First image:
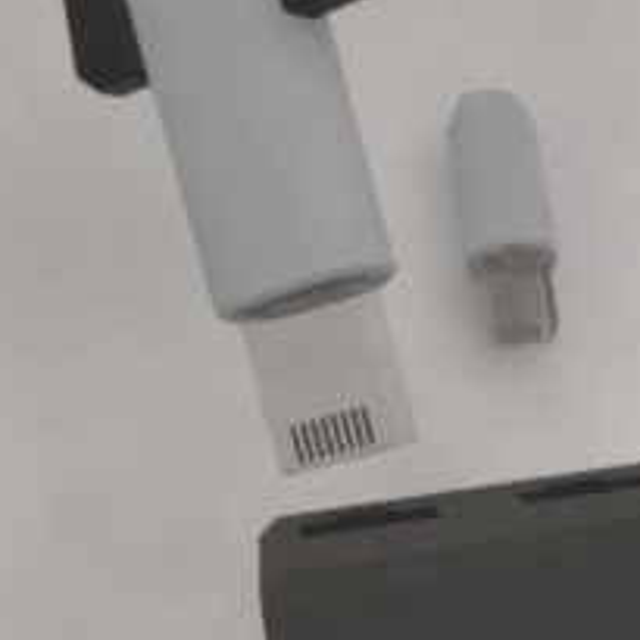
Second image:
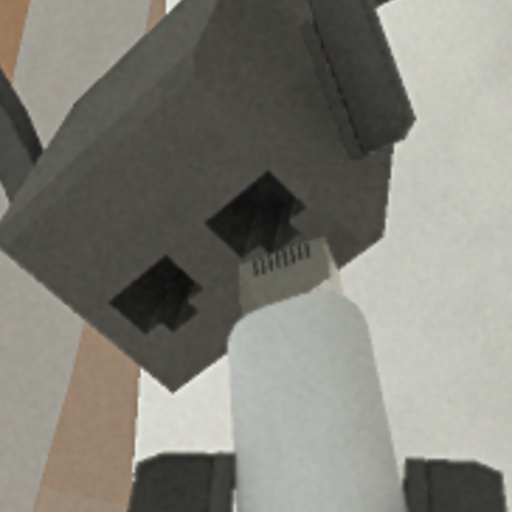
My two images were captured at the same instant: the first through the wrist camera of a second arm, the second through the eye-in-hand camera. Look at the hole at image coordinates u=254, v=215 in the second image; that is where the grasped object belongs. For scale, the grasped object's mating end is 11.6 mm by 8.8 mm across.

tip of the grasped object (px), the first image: [352, 457]
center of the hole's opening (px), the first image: [369, 521]
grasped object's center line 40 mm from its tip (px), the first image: [233, 29]
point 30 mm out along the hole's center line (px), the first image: [317, 168]
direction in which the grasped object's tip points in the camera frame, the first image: [0.26, 0.96, 0.06]
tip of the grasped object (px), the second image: [289, 269]
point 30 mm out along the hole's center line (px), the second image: [216, 347]
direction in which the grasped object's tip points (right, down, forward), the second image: [-0.11, -0.63, 0.76]
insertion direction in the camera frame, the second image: [0.08, -0.60, 0.79]
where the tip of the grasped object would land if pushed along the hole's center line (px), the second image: [294, 249]
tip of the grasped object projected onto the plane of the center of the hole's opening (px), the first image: [360, 511]

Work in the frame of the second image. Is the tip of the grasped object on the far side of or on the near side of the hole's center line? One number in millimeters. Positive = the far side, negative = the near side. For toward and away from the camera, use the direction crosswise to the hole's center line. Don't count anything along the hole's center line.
3.6

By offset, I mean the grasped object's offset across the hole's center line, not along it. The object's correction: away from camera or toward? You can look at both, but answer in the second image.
Toward the camera.

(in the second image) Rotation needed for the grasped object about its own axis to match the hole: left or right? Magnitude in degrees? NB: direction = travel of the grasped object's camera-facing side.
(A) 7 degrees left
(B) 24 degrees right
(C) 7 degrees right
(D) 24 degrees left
D

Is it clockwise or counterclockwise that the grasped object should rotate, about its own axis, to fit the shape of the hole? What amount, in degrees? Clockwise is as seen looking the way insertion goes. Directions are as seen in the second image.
counterclockwise, 24 degrees

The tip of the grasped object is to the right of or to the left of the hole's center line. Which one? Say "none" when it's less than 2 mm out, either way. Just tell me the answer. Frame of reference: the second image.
right

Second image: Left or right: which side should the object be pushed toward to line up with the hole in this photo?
left

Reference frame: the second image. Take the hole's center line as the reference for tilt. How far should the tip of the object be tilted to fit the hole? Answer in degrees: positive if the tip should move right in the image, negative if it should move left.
+11°

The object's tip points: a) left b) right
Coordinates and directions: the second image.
a
